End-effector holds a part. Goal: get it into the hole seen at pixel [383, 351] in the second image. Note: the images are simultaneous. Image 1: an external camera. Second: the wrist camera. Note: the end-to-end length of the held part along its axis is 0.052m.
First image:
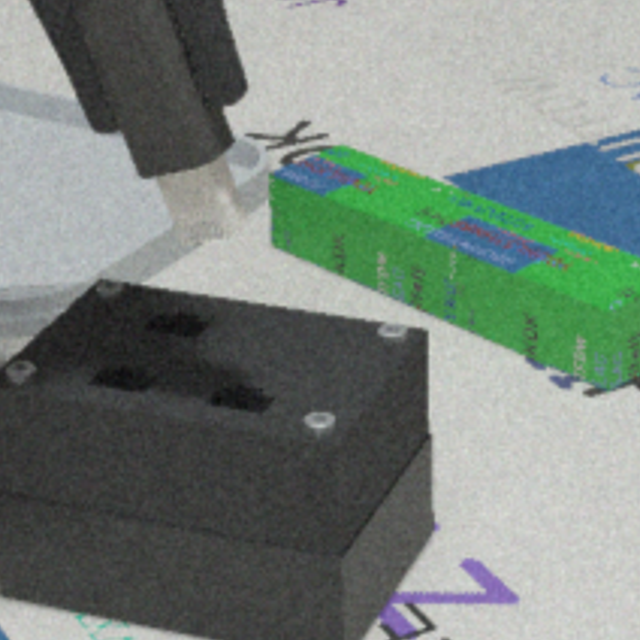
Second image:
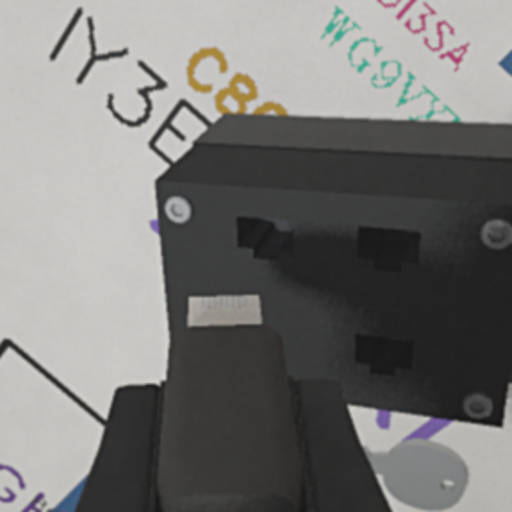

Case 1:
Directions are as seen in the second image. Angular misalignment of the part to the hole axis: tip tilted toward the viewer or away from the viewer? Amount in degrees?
7° away
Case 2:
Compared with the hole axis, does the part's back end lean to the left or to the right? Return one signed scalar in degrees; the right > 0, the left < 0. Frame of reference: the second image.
18
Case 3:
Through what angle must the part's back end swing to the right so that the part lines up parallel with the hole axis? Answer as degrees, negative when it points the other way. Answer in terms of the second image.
-18
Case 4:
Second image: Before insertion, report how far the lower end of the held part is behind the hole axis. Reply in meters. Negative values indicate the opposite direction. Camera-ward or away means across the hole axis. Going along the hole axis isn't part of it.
-0.0153
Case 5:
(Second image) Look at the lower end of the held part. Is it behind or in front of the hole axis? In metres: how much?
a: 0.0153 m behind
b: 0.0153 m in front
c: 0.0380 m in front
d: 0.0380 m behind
b
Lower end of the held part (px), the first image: [216, 234]
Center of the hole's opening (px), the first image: [177, 325]
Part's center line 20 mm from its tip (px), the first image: [178, 135]
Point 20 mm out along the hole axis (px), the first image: [171, 235]
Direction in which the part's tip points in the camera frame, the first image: [0.33, 0.91, 0.25]
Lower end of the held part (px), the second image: [224, 313]
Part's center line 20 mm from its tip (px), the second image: [226, 377]
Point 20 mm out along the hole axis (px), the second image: [365, 406]
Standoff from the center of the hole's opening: 0.0345 m
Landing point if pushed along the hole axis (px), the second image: [278, 232]
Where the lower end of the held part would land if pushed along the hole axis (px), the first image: [225, 400]
